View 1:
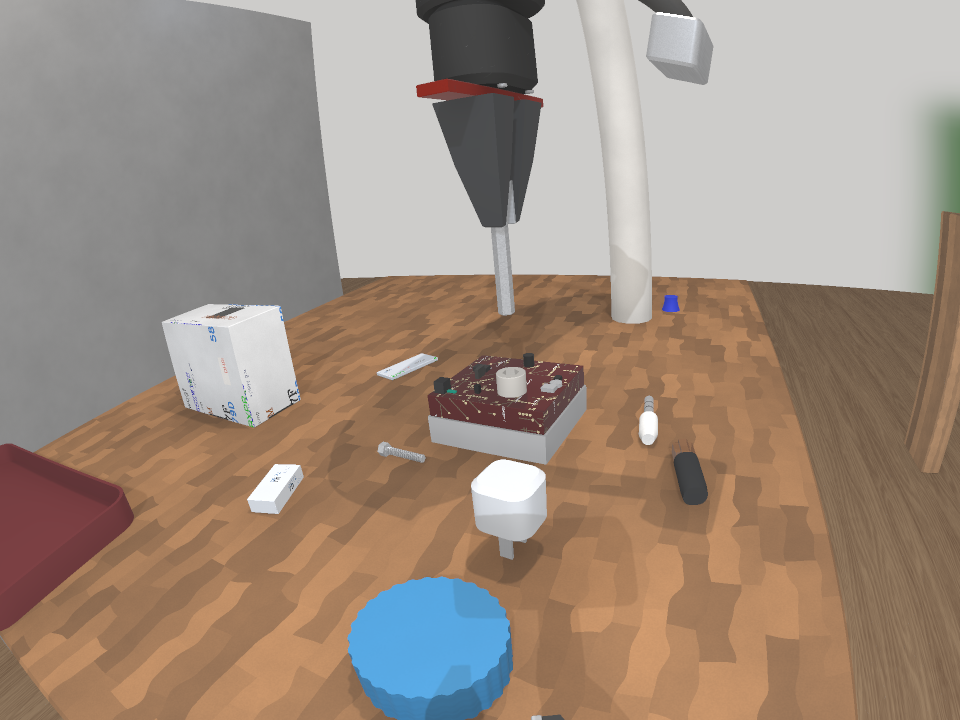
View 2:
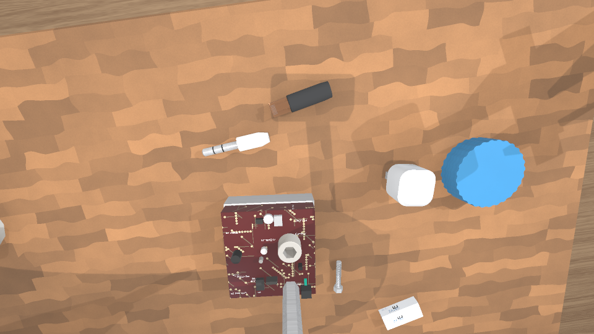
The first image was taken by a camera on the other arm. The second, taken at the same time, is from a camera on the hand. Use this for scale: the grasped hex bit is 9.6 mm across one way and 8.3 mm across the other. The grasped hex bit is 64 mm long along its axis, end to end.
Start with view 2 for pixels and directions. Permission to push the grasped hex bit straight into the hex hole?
Yes. It's lined up and straight, so slide it straight in.
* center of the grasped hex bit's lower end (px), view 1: (506, 313)
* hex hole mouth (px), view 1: (510, 372)
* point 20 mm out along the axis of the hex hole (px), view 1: (508, 340)
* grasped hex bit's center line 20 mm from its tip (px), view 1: (503, 279)
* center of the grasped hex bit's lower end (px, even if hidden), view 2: (290, 286)
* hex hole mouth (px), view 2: (289, 252)
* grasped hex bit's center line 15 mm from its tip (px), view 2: (291, 306)
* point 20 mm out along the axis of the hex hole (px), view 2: (290, 269)
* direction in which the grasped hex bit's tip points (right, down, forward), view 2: [-0.04, -0.24, 0.97]
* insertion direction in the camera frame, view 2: [-0.04, -0.24, 0.97]
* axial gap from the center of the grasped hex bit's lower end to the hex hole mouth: 3.6 cm
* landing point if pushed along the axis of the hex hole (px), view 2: (289, 252)
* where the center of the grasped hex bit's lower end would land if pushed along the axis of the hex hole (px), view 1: (511, 372)
